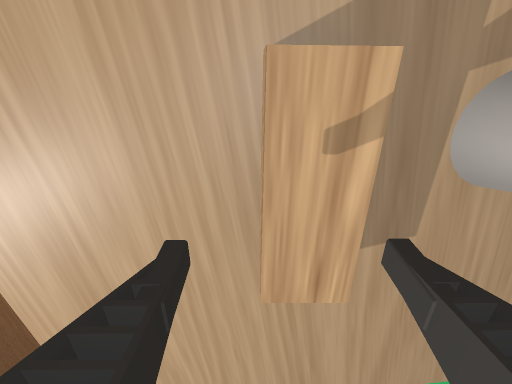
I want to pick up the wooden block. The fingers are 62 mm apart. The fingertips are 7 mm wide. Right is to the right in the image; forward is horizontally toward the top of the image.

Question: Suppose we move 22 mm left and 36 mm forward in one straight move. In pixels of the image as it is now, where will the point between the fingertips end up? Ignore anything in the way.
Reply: (211, 142)

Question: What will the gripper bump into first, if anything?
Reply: Nothing
